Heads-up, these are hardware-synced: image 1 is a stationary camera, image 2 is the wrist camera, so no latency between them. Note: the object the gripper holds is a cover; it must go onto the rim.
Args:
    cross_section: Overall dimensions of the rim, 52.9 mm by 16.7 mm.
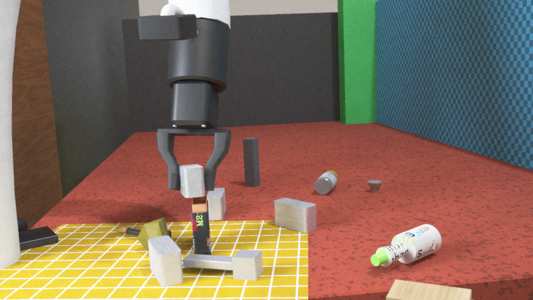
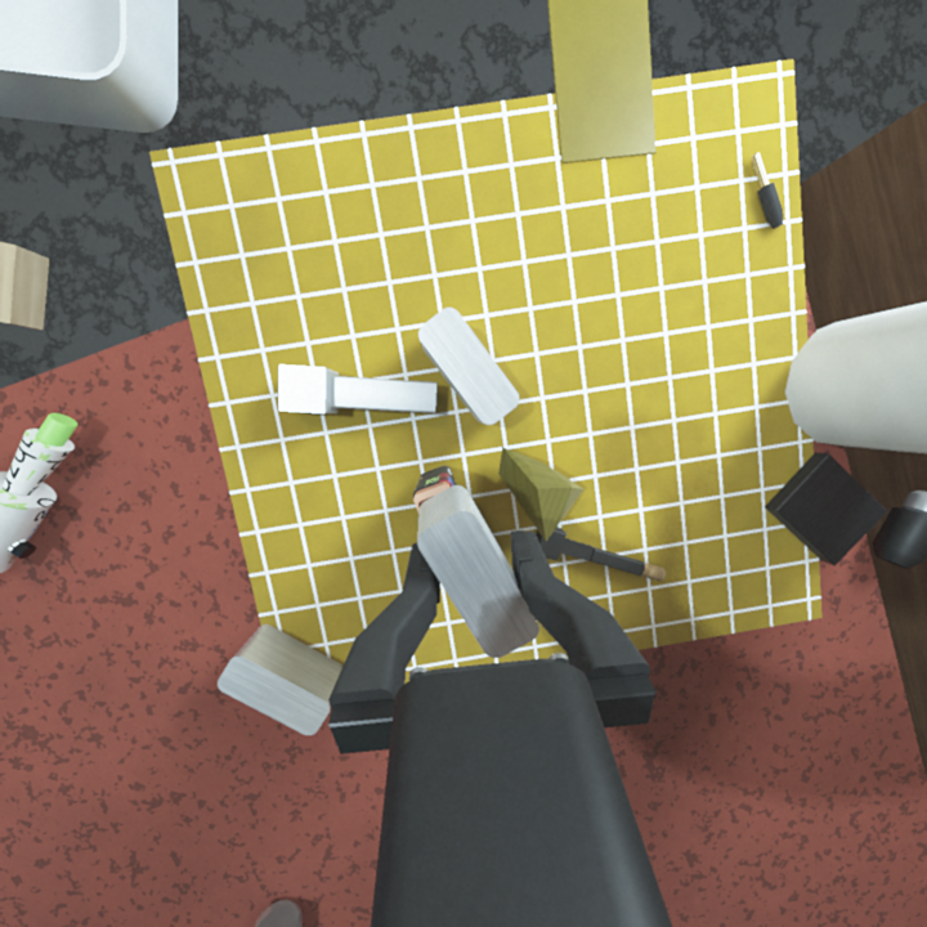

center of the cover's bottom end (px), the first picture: (192, 194)
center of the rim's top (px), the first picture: (199, 198)
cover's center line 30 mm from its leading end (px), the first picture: (190, 168)
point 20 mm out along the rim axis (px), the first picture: (198, 182)
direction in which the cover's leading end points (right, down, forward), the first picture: [0.07, 1.00, 0.05]
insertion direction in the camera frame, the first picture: [0.04, 0.99, 0.16]
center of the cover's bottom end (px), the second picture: (470, 549)
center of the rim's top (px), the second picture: (450, 544)
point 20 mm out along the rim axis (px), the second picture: (451, 559)
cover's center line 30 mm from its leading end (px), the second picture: (479, 584)
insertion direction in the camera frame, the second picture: [-0.04, -0.12, 0.99]
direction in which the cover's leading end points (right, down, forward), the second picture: [-0.09, -0.21, 0.97]
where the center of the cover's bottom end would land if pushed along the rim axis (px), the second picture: (470, 545)
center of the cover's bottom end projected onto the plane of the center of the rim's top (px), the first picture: (192, 198)
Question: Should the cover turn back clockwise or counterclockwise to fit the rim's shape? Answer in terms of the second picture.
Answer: clockwise
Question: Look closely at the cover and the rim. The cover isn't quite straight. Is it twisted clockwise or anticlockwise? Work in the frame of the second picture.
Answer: anticlockwise
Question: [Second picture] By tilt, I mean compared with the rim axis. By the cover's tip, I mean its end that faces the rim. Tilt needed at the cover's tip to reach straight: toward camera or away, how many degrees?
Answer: Away, 6°
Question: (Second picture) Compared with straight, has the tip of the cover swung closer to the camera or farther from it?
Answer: closer
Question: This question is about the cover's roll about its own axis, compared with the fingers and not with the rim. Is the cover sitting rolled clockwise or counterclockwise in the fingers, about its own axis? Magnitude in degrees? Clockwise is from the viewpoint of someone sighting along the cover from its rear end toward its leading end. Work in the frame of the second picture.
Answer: counterclockwise, 23 degrees
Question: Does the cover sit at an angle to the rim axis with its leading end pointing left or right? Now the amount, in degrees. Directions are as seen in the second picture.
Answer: left, 2 degrees
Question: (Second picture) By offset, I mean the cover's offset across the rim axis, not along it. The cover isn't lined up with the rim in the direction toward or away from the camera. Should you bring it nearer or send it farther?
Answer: Nearer
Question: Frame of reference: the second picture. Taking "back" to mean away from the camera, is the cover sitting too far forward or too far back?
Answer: too far back
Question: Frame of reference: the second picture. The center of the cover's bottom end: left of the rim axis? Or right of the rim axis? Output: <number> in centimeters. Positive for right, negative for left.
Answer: 0.85
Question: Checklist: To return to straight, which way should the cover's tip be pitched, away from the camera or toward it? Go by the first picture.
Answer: The tip should be pitched 6° away from the camera.
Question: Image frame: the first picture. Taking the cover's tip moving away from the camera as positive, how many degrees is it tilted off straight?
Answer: -6°
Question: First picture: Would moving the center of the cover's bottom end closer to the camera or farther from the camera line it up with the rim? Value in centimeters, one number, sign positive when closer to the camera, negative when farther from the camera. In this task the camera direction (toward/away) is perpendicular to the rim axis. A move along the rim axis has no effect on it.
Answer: 0.42
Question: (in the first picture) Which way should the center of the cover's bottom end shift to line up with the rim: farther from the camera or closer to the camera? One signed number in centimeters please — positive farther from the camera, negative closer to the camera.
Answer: -0.42
